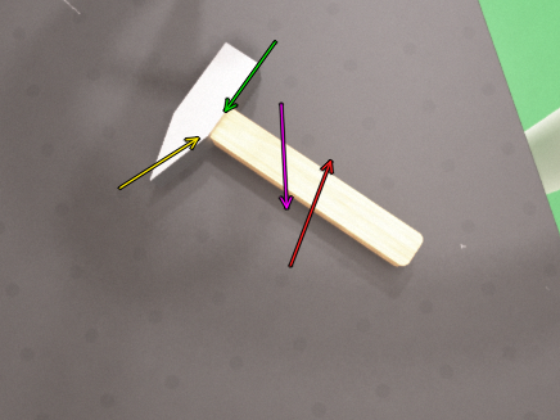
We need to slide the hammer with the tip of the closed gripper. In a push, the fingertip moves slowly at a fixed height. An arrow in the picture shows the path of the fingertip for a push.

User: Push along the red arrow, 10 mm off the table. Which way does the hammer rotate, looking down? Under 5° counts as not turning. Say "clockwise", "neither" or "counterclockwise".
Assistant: counterclockwise
